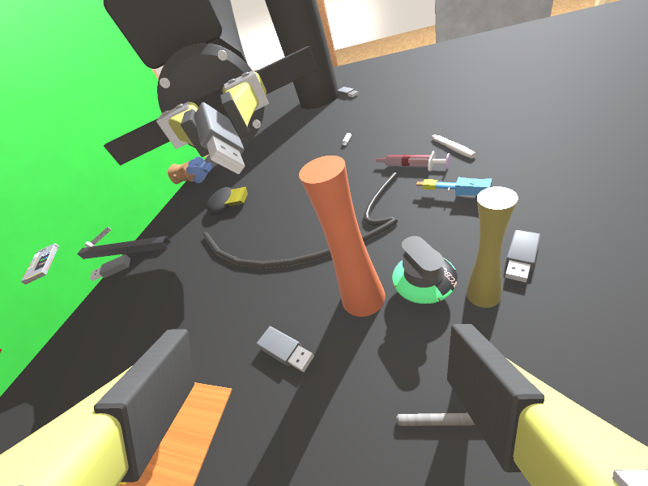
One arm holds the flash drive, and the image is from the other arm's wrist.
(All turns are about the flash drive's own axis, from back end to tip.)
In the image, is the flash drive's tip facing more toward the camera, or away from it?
Toward

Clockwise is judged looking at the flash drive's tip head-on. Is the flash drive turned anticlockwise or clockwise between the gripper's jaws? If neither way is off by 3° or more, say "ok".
Anticlockwise
